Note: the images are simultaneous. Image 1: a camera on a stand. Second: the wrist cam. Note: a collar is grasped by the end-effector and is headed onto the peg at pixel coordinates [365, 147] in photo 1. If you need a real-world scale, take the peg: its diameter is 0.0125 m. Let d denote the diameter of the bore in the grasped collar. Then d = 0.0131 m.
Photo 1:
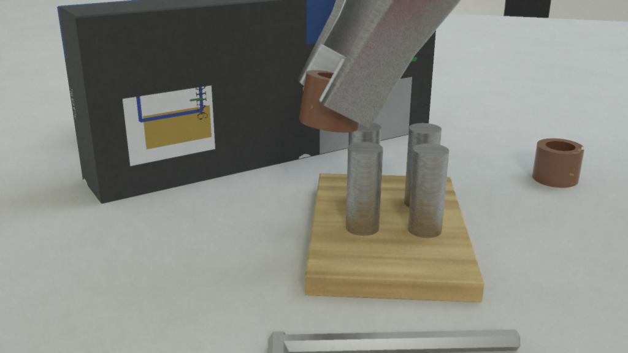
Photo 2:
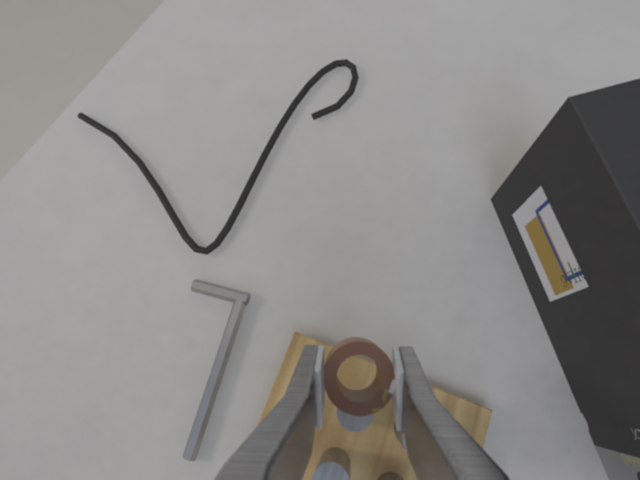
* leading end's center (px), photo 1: (328, 124)
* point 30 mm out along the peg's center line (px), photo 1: (368, 64)
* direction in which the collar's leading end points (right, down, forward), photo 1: [-0.15, 0.94, 0.31]
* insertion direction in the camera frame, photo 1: [0.00, 0.92, 0.40]
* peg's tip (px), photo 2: (355, 412)
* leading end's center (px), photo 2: (356, 369)
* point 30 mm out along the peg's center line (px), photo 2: (355, 420)
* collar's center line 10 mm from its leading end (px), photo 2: (358, 374)
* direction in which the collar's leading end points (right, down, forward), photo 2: [0.03, 0.15, 0.99]
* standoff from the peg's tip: 10 mm
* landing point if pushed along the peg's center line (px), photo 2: (356, 369)
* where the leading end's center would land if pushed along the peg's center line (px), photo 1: (328, 151)

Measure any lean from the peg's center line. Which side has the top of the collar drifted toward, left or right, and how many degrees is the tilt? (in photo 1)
Right, 8°

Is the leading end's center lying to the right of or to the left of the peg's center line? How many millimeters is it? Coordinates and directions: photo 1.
13 mm left

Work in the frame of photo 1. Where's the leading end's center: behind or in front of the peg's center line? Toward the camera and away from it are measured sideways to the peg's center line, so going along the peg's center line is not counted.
in front

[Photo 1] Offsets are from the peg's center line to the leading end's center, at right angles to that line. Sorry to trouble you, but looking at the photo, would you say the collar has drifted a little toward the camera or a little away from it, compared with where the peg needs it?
toward

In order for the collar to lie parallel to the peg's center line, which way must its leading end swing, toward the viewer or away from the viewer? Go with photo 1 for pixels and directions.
away

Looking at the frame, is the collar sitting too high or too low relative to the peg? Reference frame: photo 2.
Too high

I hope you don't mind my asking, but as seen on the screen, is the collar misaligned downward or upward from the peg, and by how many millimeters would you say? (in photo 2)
Upward, 14 mm
